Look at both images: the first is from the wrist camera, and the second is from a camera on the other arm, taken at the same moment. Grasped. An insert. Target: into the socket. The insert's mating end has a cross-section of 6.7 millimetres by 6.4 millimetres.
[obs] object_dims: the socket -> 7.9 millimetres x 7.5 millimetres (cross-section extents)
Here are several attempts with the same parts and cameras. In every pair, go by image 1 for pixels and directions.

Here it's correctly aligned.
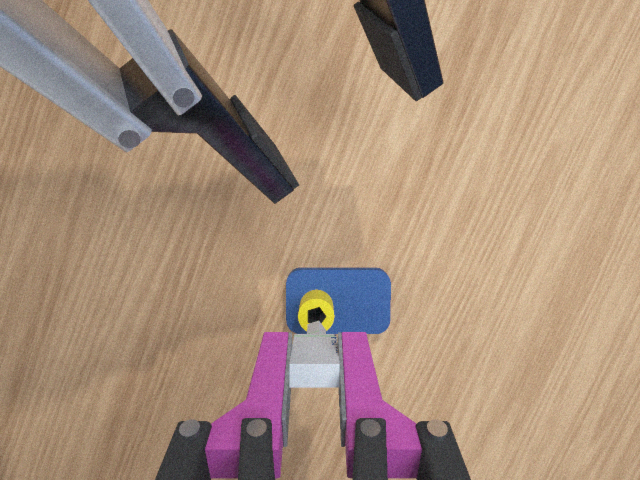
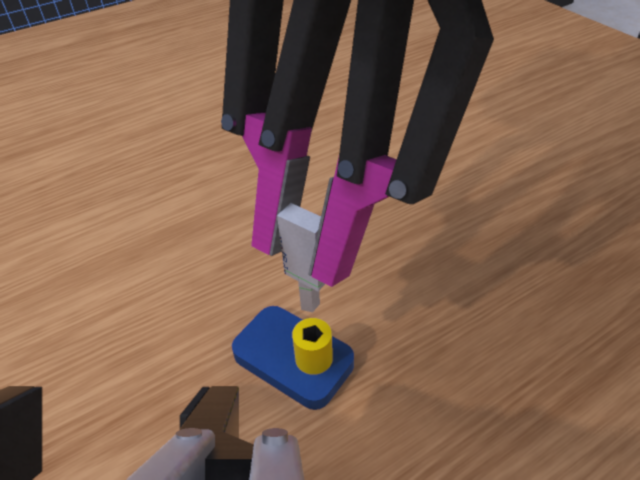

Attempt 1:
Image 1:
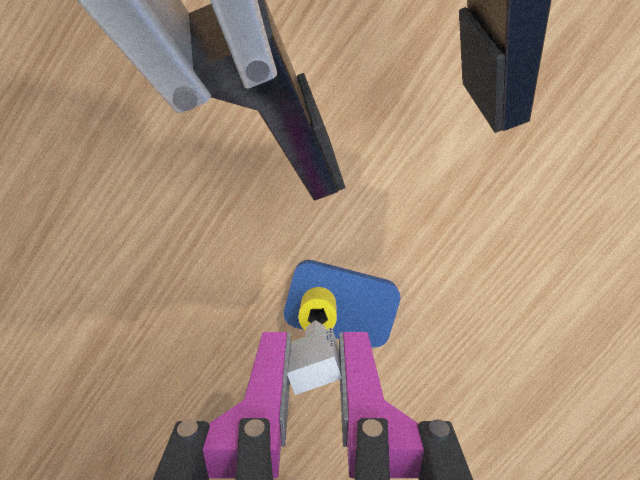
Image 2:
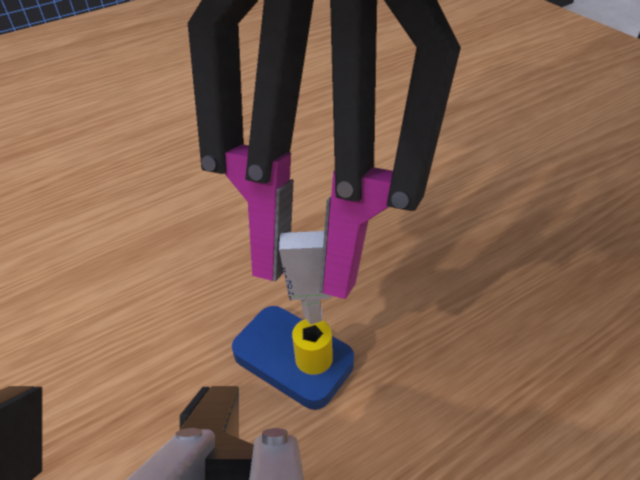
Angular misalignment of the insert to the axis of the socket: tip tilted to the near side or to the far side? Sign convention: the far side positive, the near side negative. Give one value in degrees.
4
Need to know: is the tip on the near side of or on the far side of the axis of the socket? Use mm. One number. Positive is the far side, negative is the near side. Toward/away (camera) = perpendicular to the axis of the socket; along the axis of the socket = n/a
1.8
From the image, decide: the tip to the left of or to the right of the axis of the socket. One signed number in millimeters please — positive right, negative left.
-0.3
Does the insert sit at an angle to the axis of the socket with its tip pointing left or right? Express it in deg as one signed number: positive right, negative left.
-1
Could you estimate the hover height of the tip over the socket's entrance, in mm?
7.9 mm
